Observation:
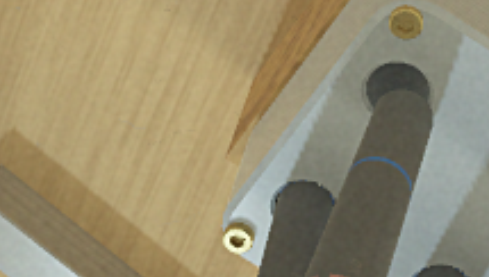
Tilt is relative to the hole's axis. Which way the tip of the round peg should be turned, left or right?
It should be turned to the left.
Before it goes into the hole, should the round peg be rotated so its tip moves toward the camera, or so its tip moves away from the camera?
It should be rotated so its tip moves toward the camera.
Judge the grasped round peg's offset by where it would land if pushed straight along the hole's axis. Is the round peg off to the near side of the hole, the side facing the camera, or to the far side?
far
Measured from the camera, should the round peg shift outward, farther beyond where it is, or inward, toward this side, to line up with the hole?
Inward
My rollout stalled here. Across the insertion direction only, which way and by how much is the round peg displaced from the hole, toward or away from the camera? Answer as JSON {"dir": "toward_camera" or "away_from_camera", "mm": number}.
{"dir": "away_from_camera", "mm": 4.0}
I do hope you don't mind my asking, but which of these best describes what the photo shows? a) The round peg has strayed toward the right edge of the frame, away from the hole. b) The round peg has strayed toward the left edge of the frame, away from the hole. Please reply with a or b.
a
